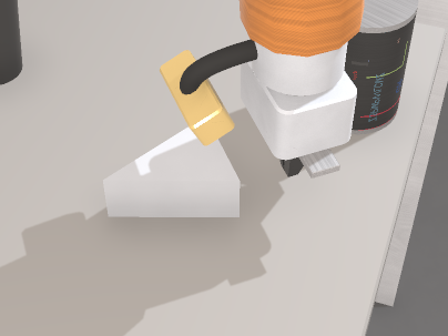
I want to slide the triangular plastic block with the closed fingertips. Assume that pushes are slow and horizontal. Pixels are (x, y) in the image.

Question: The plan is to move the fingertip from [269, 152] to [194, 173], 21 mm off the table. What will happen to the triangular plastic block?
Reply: It slides along with almost no turn.
